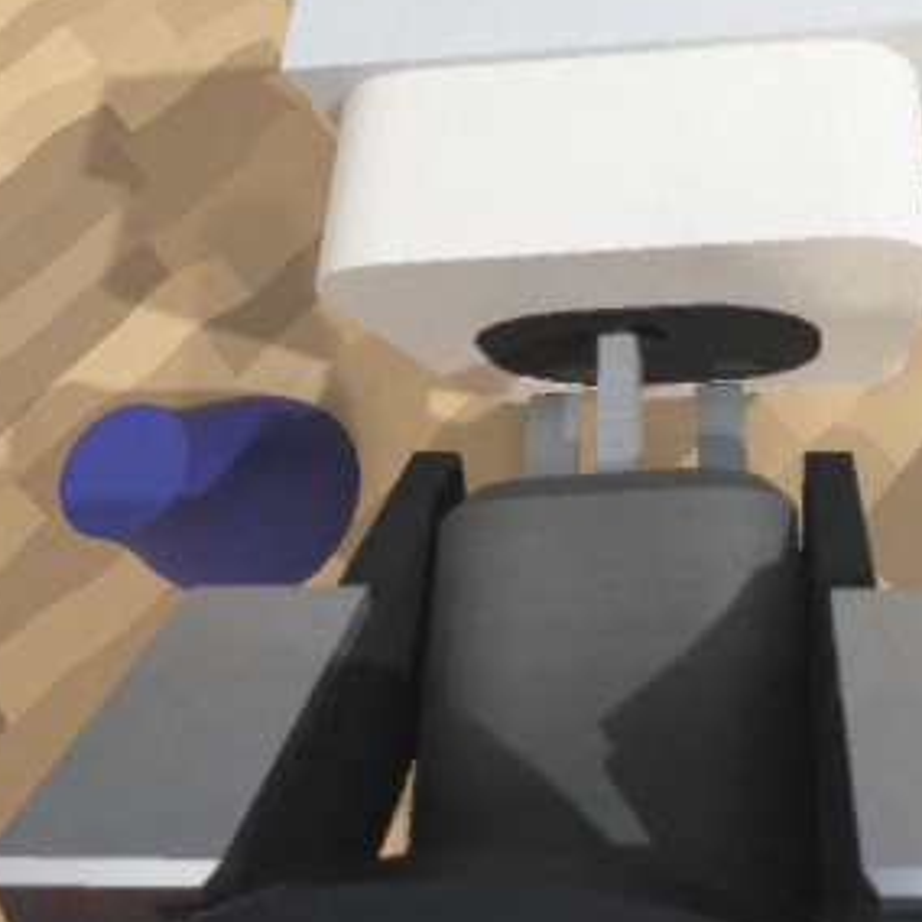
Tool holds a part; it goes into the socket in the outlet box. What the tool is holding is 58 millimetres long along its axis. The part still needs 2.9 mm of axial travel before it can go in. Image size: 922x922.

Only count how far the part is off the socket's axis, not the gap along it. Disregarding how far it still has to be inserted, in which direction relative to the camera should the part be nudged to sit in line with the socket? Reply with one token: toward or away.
away

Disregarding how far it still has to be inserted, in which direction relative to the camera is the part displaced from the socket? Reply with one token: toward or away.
toward

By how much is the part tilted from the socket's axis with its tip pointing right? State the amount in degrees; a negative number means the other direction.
-0.8

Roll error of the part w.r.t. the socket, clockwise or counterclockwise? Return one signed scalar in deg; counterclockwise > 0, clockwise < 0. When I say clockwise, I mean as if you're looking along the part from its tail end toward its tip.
-3.6

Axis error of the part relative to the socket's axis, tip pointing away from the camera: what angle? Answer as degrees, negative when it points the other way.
+6.8
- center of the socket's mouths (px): [653, 352]
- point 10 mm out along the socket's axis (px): [652, 429]
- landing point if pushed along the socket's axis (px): [629, 344]
